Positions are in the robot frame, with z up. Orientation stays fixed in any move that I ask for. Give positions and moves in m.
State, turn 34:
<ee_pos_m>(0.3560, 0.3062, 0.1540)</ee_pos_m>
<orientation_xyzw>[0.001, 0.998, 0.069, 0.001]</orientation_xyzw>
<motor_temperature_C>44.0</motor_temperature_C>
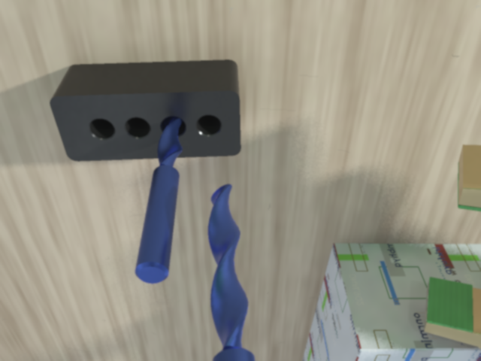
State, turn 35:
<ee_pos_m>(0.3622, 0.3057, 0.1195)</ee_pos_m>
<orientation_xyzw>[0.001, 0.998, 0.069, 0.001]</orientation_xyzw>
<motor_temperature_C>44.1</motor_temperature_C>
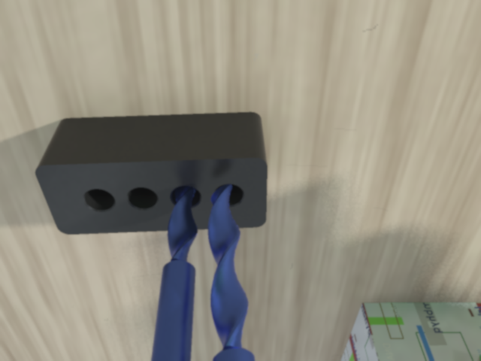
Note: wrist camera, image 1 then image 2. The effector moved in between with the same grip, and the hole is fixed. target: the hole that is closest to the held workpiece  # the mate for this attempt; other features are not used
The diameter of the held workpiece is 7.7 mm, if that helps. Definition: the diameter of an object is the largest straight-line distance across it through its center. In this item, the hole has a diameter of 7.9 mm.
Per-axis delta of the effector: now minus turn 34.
(0.0062, -0.0005, -0.0345)
